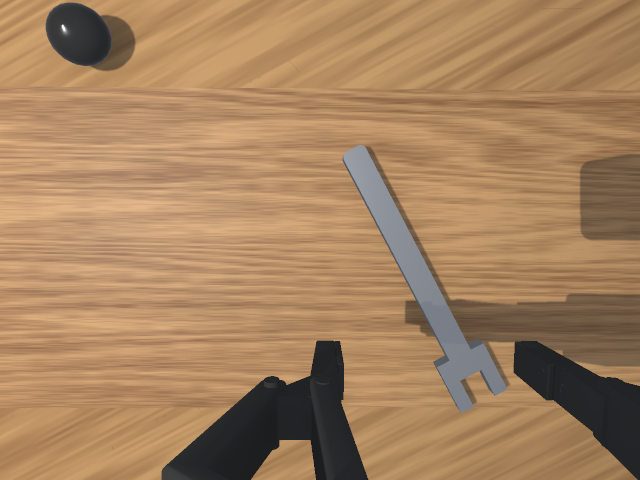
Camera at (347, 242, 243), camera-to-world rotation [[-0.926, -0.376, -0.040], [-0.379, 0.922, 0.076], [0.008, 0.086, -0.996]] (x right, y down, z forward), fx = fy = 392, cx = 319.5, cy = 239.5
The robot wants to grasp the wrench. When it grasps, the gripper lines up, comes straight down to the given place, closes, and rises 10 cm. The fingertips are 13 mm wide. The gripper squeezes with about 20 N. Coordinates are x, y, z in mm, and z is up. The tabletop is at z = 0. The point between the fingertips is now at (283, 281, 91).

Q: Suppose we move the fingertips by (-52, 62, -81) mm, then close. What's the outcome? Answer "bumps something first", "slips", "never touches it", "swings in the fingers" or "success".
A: never touches it

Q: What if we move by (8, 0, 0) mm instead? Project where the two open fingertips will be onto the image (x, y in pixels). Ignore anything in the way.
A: (320, 348) and (494, 349)

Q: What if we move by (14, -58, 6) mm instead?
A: (365, 209) and (551, 210)

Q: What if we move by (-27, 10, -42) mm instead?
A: (377, 361) and (512, 361)
